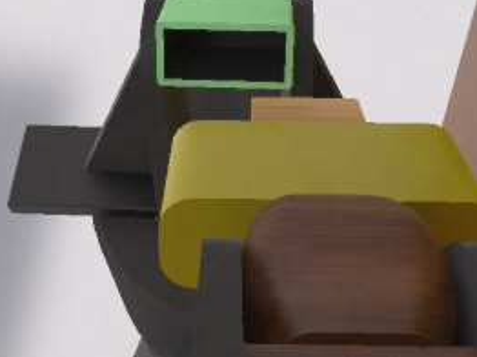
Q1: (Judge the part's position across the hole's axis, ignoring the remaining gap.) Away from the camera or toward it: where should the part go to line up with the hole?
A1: Toward it
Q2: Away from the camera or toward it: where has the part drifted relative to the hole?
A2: Away from it
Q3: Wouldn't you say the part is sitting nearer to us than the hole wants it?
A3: No
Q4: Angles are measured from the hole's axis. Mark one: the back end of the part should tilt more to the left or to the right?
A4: left
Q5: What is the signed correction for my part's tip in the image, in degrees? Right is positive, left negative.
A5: 2°
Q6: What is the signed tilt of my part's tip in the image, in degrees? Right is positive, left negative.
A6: -2°
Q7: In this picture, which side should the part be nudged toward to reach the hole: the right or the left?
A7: It should be nudged toward the left.
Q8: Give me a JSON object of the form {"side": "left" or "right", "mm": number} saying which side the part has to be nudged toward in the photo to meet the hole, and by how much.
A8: {"side": "left", "mm": 14.0}
